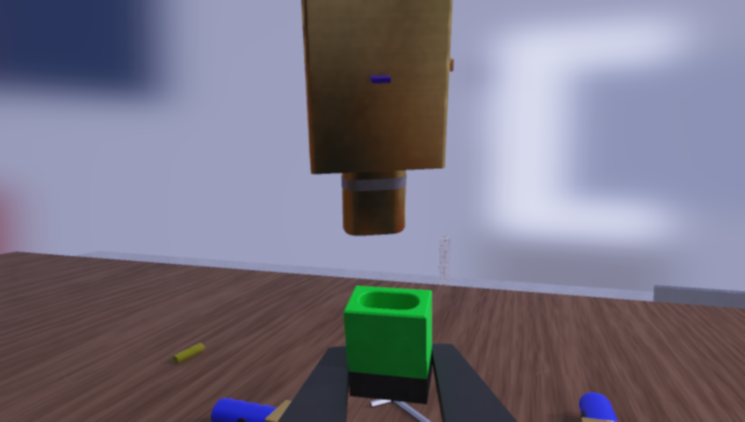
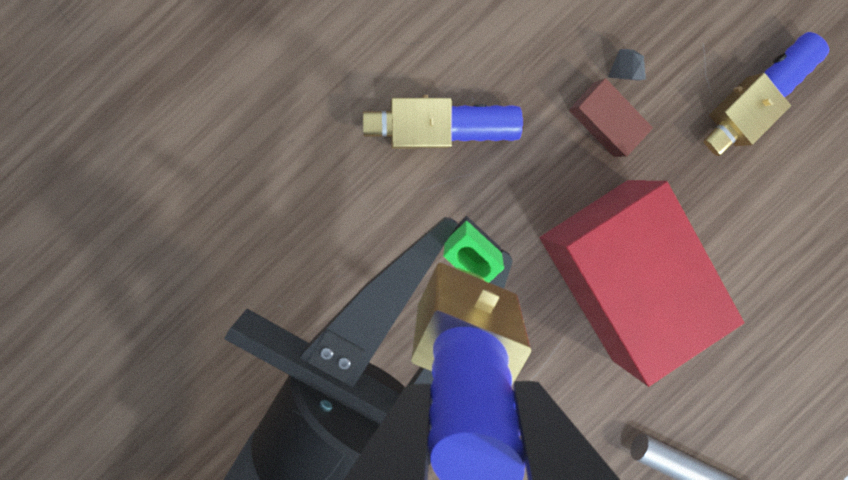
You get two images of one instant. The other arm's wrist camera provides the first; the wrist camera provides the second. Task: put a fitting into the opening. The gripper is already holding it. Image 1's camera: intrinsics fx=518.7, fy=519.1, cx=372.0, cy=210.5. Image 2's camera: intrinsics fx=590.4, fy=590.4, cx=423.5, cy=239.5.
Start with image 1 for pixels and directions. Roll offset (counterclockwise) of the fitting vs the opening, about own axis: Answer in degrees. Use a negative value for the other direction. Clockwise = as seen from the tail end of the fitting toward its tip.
19
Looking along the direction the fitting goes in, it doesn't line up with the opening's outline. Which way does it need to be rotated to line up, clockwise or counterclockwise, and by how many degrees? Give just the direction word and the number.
clockwise 19
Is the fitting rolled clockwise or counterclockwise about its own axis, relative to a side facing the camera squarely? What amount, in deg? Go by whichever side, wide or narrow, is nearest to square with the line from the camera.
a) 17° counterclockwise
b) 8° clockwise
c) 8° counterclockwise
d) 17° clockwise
c
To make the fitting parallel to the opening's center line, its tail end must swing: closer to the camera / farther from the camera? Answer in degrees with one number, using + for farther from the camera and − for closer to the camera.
0
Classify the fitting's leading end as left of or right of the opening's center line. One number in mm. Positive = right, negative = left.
-3
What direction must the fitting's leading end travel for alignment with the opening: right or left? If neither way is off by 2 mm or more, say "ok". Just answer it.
right
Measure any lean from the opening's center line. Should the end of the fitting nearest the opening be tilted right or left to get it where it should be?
right
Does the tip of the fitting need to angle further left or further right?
Further right
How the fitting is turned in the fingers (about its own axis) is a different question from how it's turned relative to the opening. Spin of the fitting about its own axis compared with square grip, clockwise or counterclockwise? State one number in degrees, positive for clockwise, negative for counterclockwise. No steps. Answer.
27
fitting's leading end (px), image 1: (374, 229)
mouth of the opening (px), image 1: (388, 299)
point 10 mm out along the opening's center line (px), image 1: (387, 261)
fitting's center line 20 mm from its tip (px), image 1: (373, 138)
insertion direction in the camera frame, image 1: [0.05, 0.93, 0.36]
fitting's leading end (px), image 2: (466, 280)
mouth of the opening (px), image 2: (473, 262)
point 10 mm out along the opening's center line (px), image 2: (473, 272)
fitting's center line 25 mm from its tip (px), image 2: (468, 315)
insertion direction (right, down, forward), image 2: [0.07, -0.31, 0.95]
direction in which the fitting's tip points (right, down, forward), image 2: [0.04, -0.34, 0.94]
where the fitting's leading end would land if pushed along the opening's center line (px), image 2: (466, 260)
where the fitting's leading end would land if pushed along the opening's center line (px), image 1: (377, 302)
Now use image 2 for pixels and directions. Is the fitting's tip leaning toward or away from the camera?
It's leaning toward the camera.
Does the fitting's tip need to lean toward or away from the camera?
It needs to lean away from the camera.
